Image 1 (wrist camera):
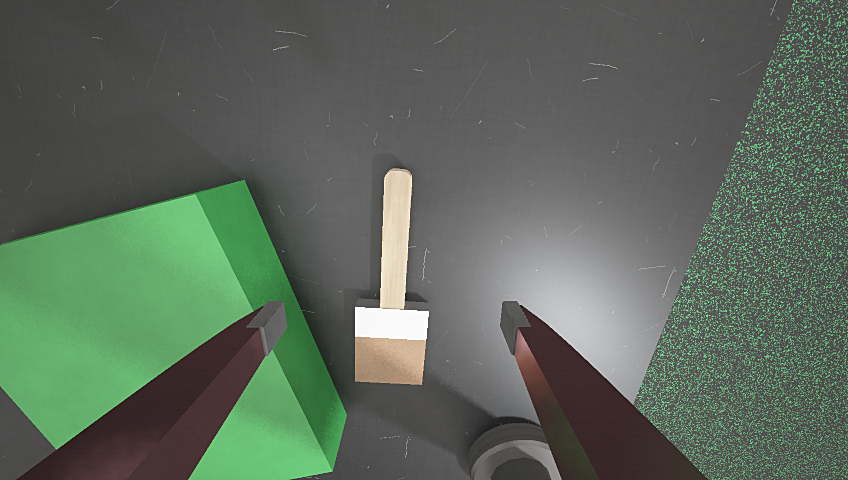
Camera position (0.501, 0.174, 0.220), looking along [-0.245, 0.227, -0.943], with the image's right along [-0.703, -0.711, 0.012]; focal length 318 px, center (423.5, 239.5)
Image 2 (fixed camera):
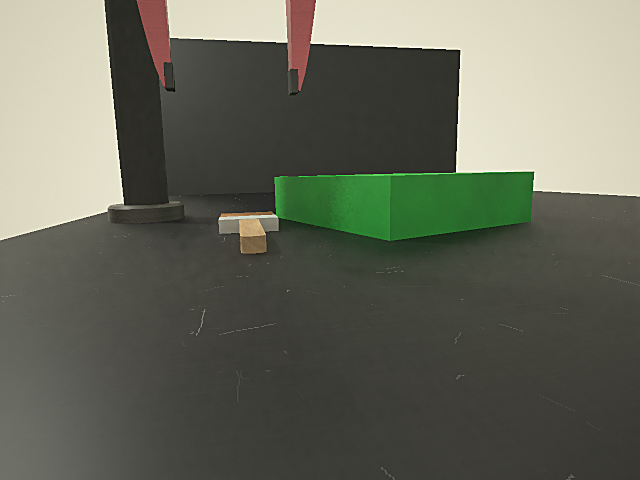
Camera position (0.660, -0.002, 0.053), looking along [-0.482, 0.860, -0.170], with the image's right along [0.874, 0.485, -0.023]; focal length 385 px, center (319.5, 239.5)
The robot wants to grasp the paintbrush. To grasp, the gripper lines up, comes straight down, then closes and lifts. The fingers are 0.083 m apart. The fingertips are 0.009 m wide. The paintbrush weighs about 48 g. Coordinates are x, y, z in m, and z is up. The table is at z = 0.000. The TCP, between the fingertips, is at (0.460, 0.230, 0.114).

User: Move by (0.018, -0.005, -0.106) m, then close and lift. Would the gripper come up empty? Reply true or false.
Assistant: false

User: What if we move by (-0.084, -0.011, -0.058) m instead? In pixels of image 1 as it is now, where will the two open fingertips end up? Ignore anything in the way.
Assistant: (445, 334) and (579, 333)

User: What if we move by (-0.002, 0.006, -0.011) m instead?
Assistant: (291, 310) and (486, 310)

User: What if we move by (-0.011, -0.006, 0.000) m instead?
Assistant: (318, 323) and (530, 322)

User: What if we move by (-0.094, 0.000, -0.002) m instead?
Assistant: (451, 434) and (628, 433)
